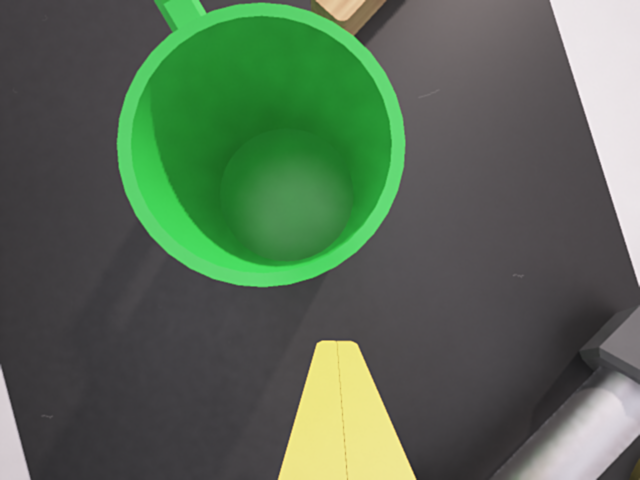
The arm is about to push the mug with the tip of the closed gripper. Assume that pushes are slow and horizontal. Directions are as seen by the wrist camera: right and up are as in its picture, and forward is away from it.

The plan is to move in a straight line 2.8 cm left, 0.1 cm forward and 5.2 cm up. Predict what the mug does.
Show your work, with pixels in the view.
The push goes from (336, 344) to (265, 212).
In the view, it goes mostly up.
The center of mass is at (273, 169). Projected to the push's height, it's at (271, 164).
The push's line passes left of the center of mass.
Pushing up, left of the center of mass, turns it clockwise.
Answer: It slides, and turns clockwise by about 10° (seen from above).
